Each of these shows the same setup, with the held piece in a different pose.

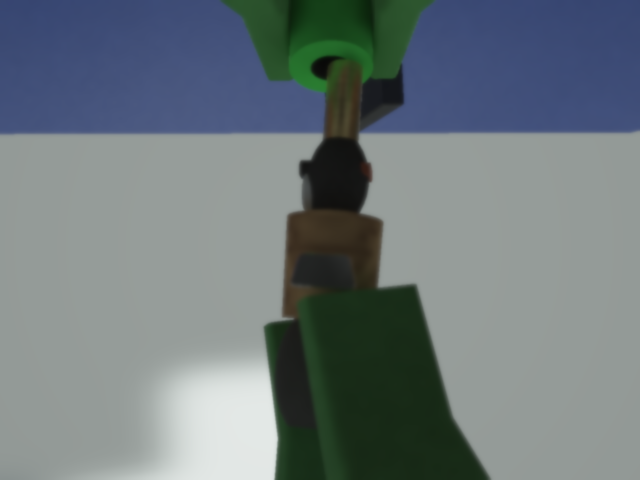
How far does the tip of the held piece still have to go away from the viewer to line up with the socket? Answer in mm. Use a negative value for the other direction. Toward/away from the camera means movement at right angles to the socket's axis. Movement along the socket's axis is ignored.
1.2

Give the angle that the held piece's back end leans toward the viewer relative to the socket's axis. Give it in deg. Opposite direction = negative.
-11

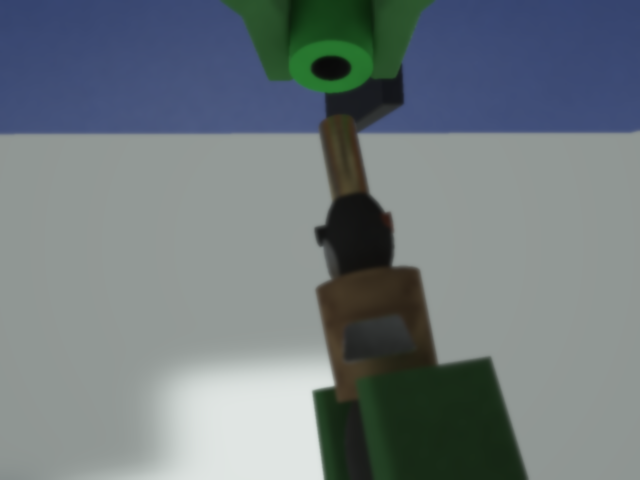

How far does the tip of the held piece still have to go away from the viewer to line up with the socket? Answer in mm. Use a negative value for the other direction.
2.1

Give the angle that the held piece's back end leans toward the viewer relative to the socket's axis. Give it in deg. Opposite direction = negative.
-3

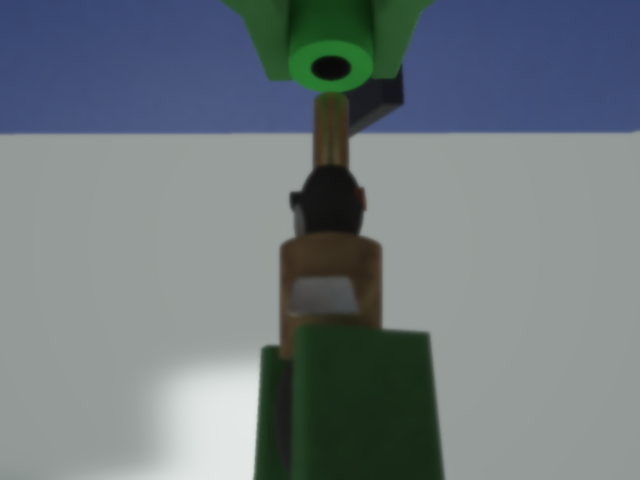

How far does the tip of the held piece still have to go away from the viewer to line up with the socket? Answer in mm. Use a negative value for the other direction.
0.0

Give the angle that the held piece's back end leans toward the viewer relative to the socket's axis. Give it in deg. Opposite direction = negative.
0

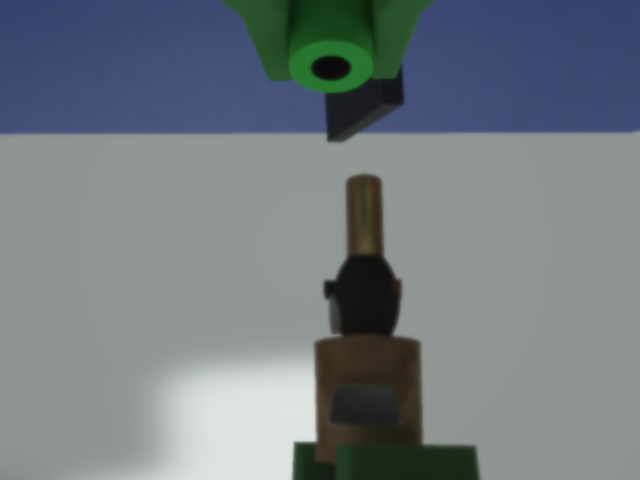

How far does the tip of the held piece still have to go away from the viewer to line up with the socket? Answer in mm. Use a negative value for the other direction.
-2.2

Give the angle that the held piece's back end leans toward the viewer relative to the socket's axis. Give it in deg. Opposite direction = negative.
0

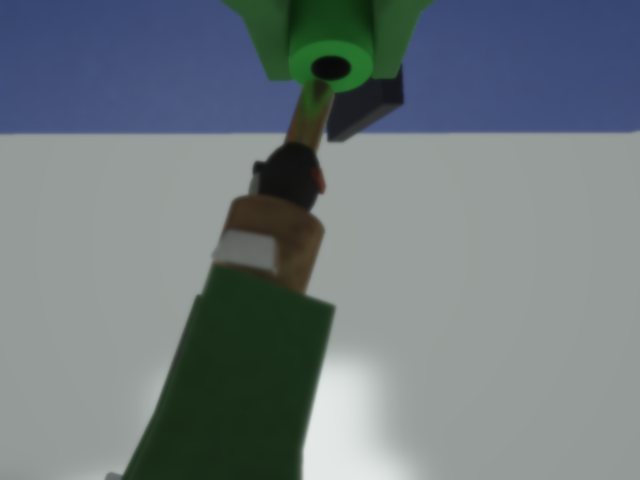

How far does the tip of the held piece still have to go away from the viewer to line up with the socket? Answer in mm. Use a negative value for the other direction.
-4.1

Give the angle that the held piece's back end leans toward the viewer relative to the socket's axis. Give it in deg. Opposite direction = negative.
4
